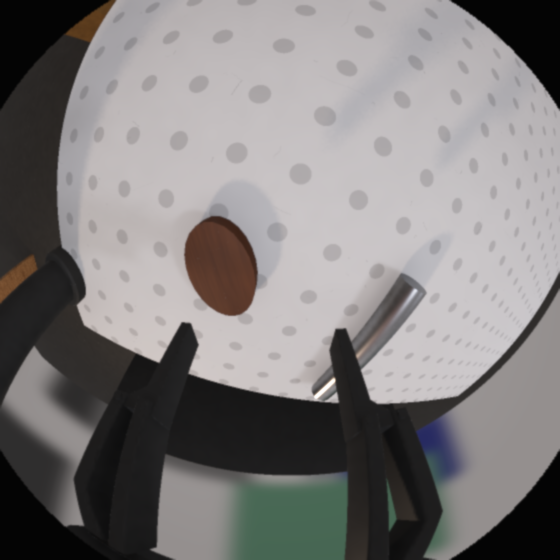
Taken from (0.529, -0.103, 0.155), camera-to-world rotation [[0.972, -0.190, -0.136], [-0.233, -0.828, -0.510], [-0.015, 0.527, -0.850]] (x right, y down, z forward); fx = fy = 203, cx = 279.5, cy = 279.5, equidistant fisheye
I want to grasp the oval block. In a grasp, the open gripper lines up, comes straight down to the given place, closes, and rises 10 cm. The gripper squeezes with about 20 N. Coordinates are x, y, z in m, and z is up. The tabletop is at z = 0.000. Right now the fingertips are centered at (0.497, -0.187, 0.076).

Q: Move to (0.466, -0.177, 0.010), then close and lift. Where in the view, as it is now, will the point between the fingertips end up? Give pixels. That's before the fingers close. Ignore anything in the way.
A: (230, 276)

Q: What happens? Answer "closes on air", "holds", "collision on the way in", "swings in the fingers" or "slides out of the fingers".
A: holds

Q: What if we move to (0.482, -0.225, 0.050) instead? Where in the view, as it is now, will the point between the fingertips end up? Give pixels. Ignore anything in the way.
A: (260, 348)

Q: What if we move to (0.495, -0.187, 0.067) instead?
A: (260, 329)

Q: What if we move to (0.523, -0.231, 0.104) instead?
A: (318, 407)

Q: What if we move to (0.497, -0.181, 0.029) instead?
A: (264, 285)
